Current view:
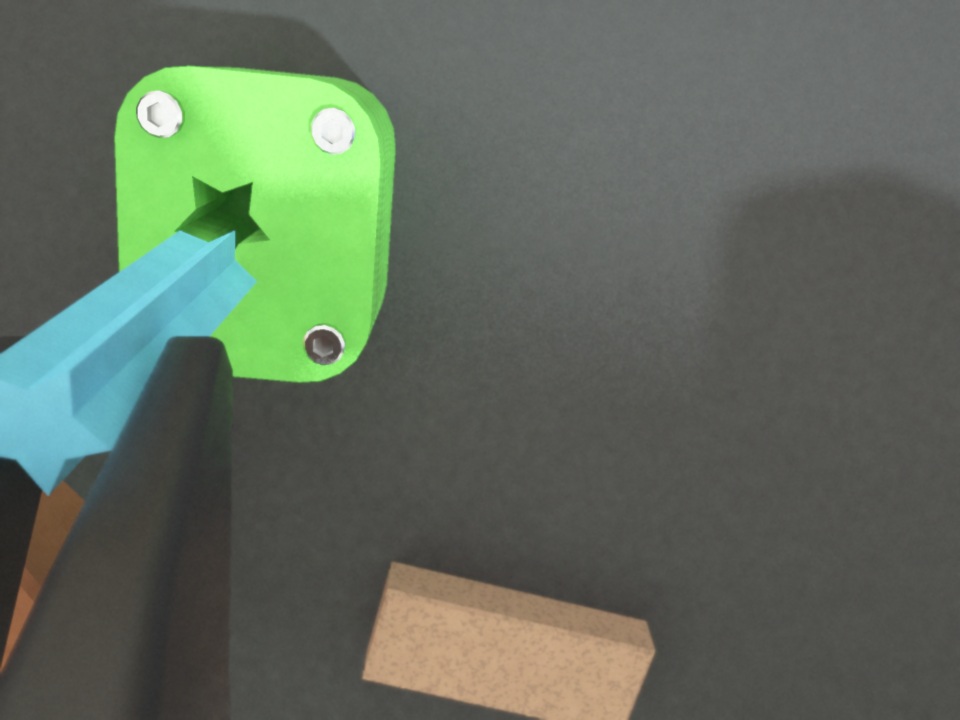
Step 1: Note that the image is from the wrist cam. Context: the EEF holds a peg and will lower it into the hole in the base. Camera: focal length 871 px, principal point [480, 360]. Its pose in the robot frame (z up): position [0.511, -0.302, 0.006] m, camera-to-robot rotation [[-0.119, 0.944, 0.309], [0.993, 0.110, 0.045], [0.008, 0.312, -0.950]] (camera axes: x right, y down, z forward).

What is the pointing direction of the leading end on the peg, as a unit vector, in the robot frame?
[-0.05, 0.00, -1.00]

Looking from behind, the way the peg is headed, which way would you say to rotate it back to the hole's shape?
Clockwise.

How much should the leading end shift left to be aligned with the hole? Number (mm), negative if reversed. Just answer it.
1

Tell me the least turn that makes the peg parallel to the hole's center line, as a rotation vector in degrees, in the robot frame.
[0, -3, 0]

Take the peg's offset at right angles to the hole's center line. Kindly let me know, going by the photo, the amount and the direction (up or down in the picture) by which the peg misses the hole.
Down, 4 mm

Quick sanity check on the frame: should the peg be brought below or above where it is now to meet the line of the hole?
Above

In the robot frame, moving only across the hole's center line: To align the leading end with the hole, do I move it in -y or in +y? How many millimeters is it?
-y, 1 mm

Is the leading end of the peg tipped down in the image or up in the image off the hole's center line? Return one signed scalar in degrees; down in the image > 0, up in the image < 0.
-3.0

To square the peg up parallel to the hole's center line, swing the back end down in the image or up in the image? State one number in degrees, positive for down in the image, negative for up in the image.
-3.0

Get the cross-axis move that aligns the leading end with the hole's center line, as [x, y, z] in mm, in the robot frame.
[-4.0, -1.0, 0.0]

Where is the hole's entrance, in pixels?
[222, 220]

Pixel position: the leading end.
[211, 267]

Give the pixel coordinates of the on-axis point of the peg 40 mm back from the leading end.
[46, 418]

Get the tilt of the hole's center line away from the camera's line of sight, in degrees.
18.2°

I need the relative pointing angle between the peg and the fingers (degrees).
28.5°

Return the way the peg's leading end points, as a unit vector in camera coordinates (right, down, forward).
[0.00, -0.36, 0.93]

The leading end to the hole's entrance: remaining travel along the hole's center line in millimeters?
8 mm

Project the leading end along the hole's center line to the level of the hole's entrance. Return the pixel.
[229, 254]

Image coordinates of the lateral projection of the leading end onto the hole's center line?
[203, 231]

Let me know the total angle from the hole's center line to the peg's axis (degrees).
3.0°

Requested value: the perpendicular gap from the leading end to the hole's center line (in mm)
4 mm
